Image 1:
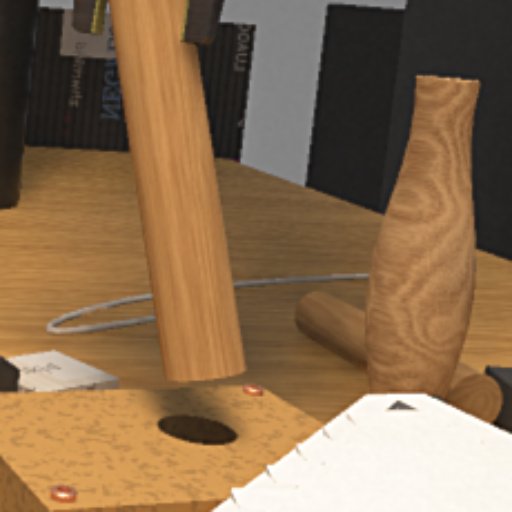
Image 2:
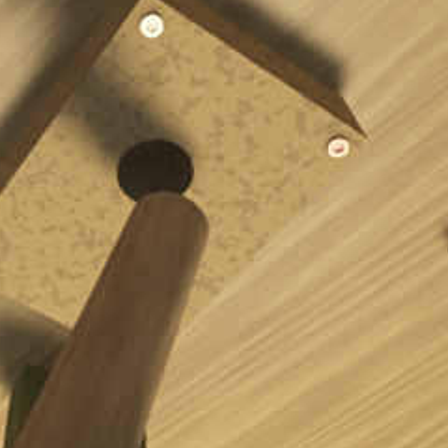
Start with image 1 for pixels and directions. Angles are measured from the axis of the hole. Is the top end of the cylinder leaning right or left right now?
Left
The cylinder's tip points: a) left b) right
b
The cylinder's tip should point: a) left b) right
a
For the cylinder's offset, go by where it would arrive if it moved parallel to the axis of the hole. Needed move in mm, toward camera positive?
-6.0 mm
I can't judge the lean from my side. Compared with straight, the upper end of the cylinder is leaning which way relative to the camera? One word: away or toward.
away
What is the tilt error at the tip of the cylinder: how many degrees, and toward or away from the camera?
8° toward the camera
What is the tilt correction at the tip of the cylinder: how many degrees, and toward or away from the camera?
8° away from the camera
